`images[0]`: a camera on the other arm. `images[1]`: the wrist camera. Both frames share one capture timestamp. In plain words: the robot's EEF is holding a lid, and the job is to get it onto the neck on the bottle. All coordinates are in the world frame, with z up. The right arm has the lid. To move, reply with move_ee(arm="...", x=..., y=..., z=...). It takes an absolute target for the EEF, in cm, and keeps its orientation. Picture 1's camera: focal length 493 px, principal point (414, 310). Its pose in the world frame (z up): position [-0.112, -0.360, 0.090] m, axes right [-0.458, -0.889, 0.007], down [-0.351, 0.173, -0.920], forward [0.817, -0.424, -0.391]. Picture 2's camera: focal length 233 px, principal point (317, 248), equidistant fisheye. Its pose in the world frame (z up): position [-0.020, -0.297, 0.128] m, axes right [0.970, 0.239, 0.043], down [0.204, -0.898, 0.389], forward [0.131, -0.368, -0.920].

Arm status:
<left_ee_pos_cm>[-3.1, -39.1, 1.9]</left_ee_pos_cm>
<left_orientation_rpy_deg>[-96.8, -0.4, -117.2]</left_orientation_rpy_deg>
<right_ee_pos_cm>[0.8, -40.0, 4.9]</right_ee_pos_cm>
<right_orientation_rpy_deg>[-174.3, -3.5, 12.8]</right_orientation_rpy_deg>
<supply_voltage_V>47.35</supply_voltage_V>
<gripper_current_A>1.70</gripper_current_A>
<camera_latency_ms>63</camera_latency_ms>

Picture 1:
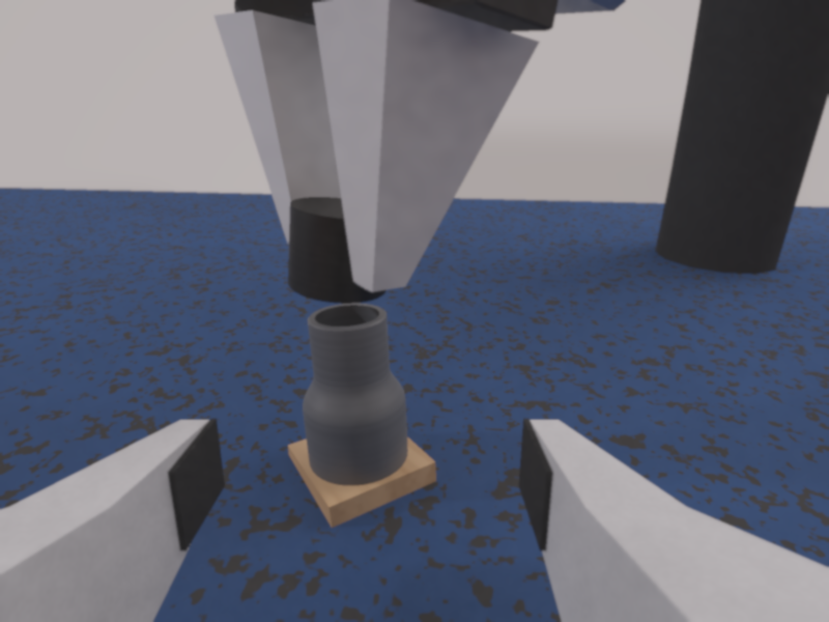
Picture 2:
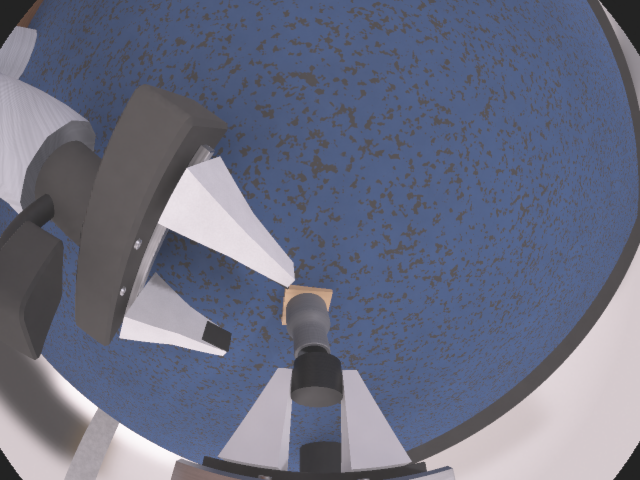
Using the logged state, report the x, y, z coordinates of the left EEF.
[-3.1, -39.1, 1.9]
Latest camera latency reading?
63 ms
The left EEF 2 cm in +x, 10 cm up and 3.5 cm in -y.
move_ee(arm="left", x=-1.1, y=-42.6, z=11.9)
